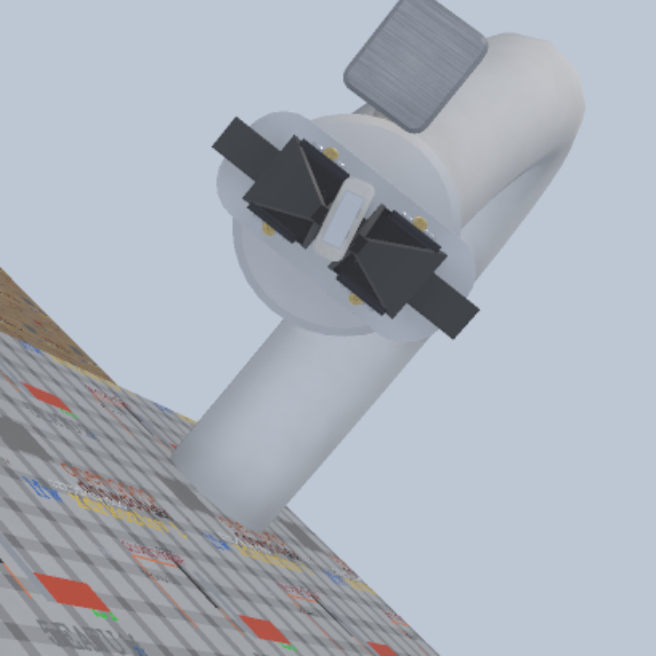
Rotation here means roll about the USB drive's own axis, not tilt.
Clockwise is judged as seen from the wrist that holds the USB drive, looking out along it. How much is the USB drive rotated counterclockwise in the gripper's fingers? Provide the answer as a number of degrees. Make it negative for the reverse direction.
-14
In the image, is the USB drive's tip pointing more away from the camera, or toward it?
toward
